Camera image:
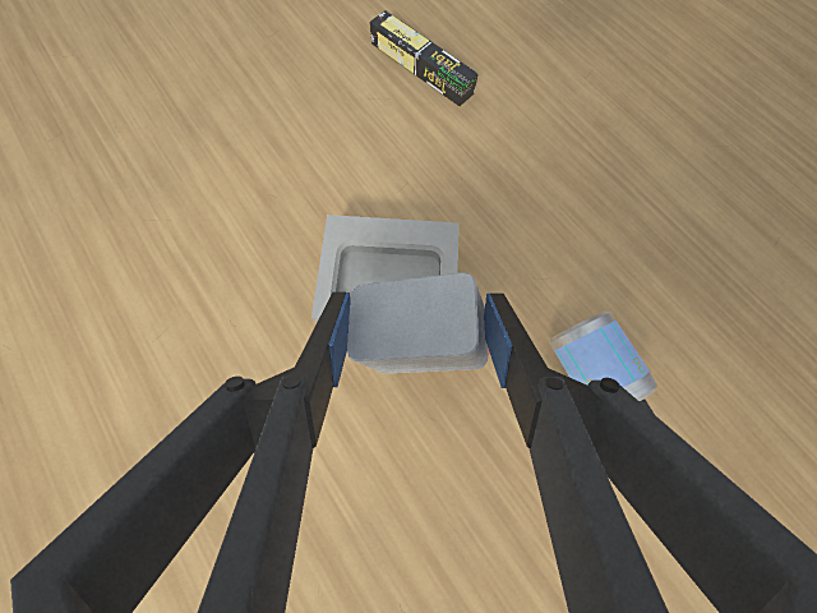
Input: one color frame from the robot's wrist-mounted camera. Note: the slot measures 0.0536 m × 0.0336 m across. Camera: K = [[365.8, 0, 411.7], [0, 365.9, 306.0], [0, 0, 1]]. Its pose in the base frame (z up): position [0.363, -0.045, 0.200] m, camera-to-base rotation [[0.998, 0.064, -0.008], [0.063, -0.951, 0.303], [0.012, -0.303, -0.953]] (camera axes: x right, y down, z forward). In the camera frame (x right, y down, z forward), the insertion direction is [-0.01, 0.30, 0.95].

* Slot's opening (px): [388, 275]
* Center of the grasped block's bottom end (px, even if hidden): [429, 336]
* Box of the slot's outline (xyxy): [333, 243, 441, 309]
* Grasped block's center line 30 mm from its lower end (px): [409, 317]
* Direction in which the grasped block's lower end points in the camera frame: [0.30, 0.32, 0.90]
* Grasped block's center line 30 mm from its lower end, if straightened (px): [433, 319]
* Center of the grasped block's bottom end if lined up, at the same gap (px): [387, 267]
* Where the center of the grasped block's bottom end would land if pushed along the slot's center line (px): [428, 341]
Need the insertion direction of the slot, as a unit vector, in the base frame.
[0.00, 0.00, -1.00]
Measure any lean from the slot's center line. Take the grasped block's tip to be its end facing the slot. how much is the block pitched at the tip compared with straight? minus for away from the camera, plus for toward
+2°
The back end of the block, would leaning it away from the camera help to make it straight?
No
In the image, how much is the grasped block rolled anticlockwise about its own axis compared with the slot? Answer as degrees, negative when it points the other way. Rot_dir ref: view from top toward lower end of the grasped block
3
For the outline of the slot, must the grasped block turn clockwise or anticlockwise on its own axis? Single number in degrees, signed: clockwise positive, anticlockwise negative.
3
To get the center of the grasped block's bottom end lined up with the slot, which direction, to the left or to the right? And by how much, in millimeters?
Left, 20 mm
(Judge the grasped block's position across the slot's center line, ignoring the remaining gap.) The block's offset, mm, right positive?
20 mm
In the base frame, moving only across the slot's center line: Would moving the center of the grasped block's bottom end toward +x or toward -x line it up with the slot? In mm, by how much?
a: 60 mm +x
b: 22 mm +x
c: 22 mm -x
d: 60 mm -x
c
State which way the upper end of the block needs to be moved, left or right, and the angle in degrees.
Right, 18 degrees
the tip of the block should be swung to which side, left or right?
left
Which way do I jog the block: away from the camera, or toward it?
away
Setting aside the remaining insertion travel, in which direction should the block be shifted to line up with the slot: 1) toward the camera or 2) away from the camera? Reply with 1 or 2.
2
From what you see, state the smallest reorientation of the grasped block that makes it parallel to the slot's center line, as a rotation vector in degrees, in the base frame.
[1, 18, 0]
